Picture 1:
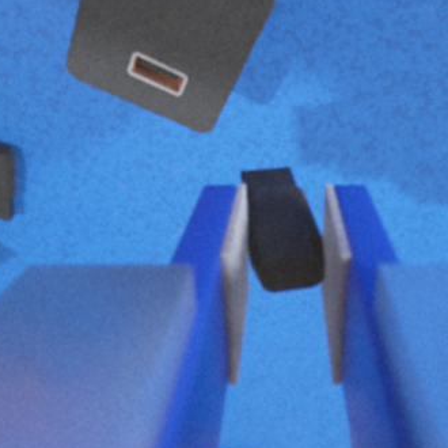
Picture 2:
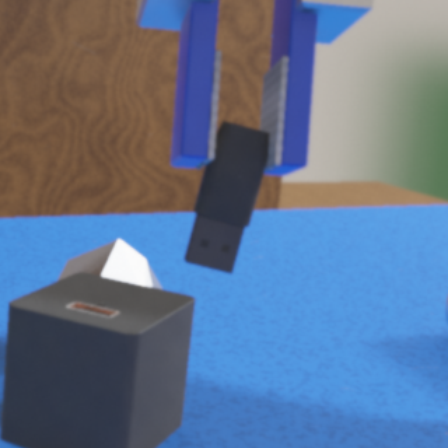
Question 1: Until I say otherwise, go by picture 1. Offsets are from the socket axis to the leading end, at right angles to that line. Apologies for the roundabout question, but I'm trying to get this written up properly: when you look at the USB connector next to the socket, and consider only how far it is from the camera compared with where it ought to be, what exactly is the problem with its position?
It's too far from the camera
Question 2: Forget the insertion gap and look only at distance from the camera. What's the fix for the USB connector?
Move it toward the camera.
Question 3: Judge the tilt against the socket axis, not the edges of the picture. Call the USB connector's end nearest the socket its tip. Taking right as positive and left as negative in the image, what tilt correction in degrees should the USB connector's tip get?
7°
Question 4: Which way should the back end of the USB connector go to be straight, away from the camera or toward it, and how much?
Away from the camera, 9 degrees.
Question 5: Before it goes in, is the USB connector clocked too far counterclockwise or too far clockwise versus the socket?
counterclockwise
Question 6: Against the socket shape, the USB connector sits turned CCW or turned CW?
CCW
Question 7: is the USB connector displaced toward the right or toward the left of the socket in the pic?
toward the right
